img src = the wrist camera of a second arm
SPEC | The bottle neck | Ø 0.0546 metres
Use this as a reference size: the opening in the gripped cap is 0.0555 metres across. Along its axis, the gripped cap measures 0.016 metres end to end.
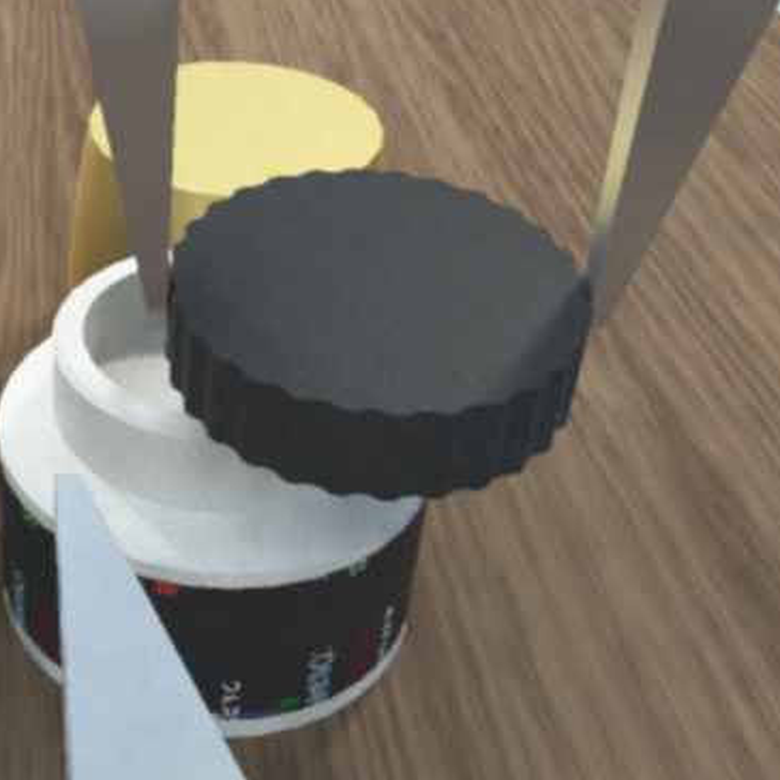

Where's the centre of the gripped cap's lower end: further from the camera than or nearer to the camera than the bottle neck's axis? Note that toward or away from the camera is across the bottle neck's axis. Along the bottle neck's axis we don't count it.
Nearer
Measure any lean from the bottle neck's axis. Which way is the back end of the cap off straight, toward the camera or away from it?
Toward the camera, by 3°.
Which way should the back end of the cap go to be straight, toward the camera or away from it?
Away from the camera, by 3°.
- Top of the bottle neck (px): [218, 331]
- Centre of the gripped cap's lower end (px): [364, 360]
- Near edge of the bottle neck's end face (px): [201, 431]
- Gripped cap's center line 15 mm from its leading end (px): [374, 281]
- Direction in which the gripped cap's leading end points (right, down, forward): [0.04, 0.81, 0.59]
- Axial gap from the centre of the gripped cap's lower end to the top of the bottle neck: 0.50 cm
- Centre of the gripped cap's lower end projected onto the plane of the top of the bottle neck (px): [360, 385]
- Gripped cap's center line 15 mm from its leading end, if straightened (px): [375, 278]
